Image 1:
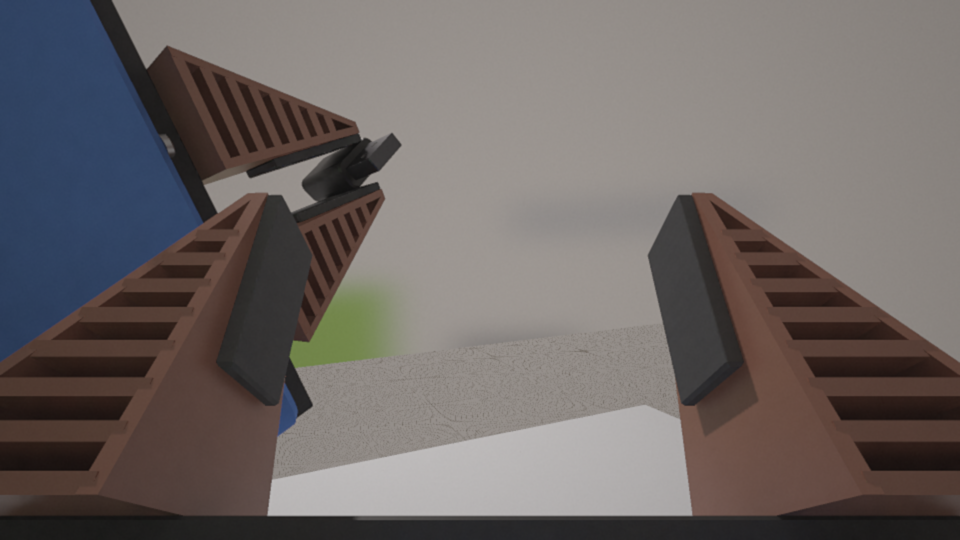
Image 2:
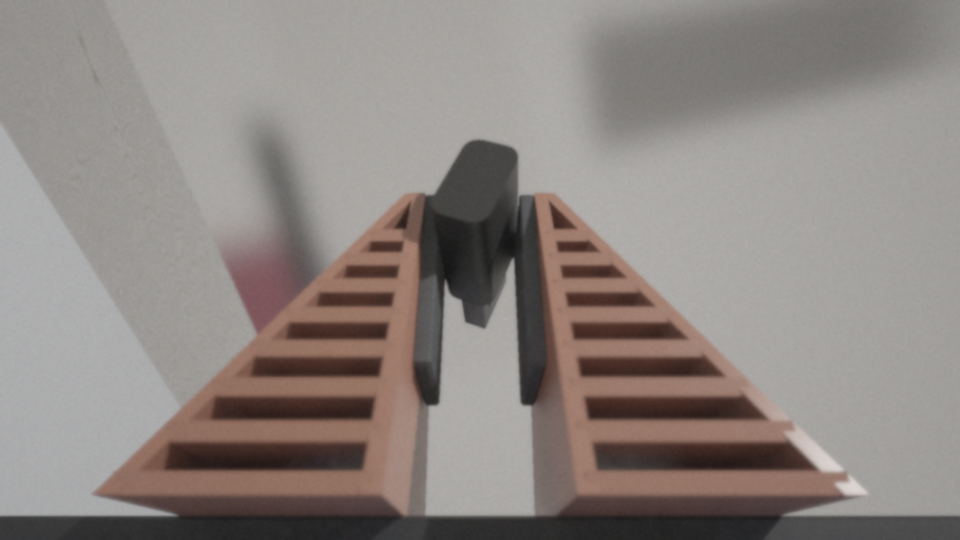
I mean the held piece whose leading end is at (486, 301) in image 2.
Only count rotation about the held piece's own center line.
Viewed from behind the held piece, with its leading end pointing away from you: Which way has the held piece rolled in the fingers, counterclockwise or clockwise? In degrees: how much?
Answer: clockwise, 22°
